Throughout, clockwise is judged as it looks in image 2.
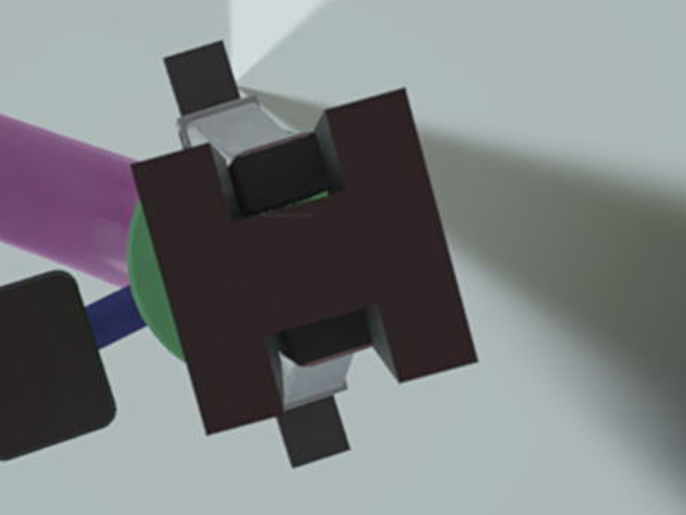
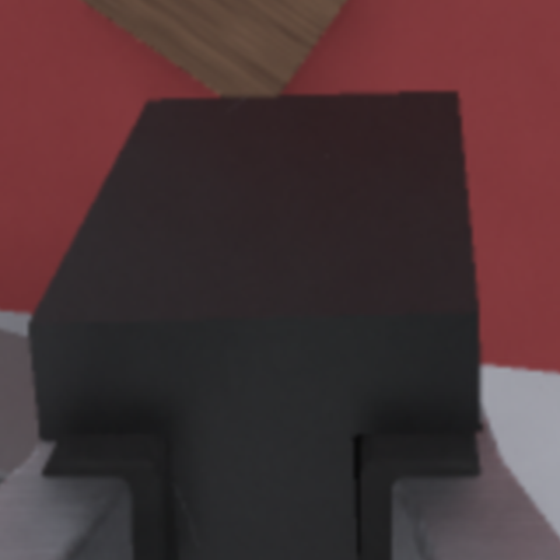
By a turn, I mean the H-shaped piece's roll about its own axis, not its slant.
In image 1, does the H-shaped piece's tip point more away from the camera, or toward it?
toward
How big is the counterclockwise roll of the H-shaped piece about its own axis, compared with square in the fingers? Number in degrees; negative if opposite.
2
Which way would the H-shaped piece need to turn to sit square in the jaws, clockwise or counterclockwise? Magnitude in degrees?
clockwise, 2°
